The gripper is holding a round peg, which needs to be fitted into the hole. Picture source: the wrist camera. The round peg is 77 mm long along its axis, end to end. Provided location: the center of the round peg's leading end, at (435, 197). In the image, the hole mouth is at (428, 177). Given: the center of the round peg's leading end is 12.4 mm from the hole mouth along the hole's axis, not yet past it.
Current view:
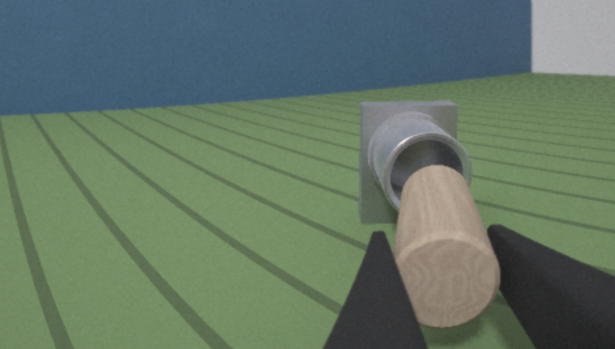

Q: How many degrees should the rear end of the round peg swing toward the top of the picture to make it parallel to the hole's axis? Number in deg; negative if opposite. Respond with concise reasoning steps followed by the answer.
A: Tip at (435, 197)
50 mm back along its center line: (440, 244)
If it were straight, that would be at (473, 250)
The difference has a component of 7.3 px toward the top of the picture
At about 3.15 px/mm, that's 7.3 / 3.15 = 2.3 mm
Its rear end leans asin(2.3 / 50) = 3° that way, so its tip points toward the bottom of the picture
Final answer: -3

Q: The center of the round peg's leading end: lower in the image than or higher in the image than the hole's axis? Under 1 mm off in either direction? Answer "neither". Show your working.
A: Tip at (435, 197), hole at (428, 177)
Gap along the axis ≈ 12.4 mm
Pushed straight in, it lands at (428, 188)
Its miss has a component of 11.2 px toward the bottom of the picture
Scale that way ≈ 2.36 px/mm
Offset = 11.2 / 2.36 = 4.7 mm
Final answer: Lower

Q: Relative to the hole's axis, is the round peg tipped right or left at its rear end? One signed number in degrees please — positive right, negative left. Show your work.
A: Tip at (435, 197)
50 mm back along its center line: (440, 244)
If it were straight, that would be at (473, 250)
The difference has a component of 31.9 px left
At about 3.38 px/mm, that's 31.9 / 3.38 = 9.4 mm
Its rear end leans asin(9.4 / 50) = 11° that way, so its tip points right
Final answer: -11
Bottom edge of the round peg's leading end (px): (434, 226)
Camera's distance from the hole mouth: 20.3 cm
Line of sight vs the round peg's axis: 16 degrees
